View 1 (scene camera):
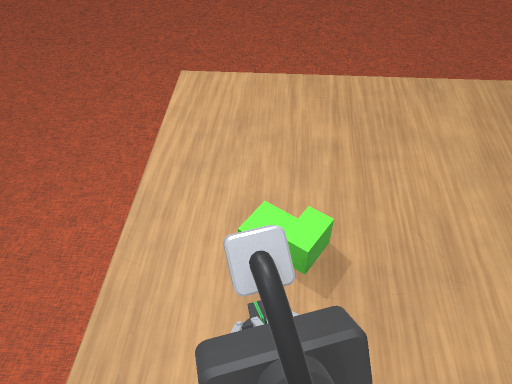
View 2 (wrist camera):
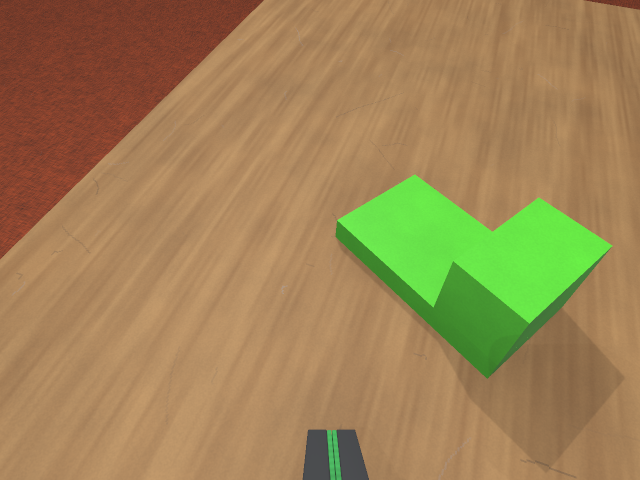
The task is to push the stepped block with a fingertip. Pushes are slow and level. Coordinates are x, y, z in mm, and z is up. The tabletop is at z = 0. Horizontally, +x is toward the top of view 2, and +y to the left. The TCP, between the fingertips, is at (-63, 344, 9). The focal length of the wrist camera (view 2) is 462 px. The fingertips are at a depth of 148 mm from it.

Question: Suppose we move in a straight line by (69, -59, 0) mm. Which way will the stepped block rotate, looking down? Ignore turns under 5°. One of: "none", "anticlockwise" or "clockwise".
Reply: none
